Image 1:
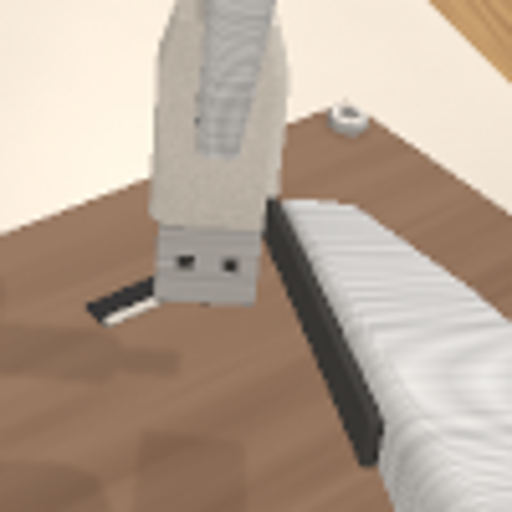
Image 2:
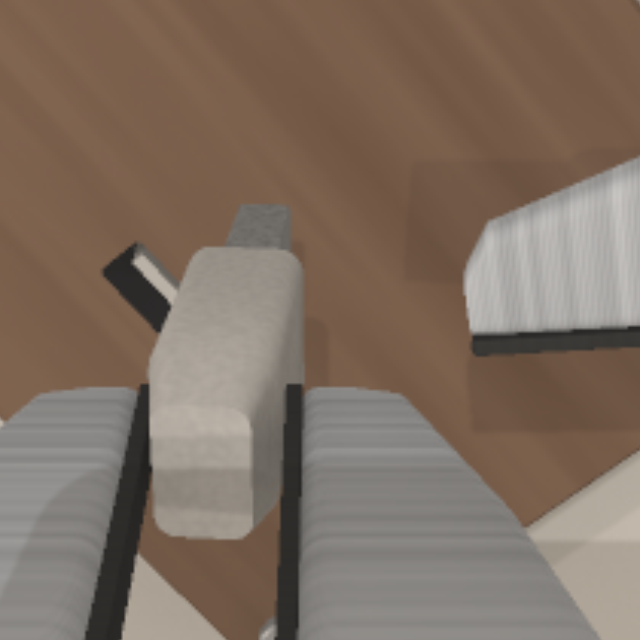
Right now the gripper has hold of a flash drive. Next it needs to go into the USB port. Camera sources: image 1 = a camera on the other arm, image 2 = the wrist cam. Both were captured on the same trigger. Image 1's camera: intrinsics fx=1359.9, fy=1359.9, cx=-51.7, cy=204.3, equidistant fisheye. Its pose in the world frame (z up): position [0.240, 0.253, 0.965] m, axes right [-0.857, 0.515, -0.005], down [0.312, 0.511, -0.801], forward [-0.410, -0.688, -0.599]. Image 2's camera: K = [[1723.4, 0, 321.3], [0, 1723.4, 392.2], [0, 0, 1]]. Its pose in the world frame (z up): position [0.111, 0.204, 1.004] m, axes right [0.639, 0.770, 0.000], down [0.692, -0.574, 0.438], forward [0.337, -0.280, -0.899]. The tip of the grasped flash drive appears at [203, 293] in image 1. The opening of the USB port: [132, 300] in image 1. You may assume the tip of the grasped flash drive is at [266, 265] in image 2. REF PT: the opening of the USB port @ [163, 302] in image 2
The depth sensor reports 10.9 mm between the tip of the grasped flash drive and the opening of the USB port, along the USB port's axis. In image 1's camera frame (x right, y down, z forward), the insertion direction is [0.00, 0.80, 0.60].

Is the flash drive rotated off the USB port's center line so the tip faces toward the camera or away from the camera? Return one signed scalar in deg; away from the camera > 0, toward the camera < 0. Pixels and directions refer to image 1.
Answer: -5

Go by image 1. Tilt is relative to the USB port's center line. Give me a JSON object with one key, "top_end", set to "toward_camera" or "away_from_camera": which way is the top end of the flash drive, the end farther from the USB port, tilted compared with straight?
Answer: {"top_end": "away_from_camera"}

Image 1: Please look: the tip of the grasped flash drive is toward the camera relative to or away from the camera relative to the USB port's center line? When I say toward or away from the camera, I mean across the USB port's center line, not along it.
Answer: Toward

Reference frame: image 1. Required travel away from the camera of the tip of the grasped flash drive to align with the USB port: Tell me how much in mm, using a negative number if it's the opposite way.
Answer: 10.0

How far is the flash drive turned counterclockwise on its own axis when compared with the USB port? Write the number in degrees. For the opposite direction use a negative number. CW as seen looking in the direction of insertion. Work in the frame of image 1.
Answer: -40

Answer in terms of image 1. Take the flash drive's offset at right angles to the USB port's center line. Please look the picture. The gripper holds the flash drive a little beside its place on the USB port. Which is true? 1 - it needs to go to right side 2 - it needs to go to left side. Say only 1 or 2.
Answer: 2

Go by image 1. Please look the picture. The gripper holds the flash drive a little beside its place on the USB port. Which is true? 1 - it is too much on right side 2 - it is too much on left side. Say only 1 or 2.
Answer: 1

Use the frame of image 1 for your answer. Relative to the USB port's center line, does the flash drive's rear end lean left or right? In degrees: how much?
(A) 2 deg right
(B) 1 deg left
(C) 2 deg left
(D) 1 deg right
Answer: C

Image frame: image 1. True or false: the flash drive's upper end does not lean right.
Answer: true
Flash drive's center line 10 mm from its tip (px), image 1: [210, 222]
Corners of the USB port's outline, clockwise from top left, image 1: [81, 306], [158, 273], [182, 294], [105, 328]
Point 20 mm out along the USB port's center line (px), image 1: [145, 175]
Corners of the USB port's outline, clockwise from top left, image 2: [98, 271], [138, 239], [226, 332], [186, 363]
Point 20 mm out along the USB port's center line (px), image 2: [144, 392]
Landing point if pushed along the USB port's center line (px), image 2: [269, 223]
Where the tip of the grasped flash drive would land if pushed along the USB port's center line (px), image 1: [193, 360]

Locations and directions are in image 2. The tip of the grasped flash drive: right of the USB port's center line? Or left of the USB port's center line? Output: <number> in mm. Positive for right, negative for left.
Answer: 9.0

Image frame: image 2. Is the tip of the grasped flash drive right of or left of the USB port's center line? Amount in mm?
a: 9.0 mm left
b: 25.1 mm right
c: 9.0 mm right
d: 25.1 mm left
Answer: c
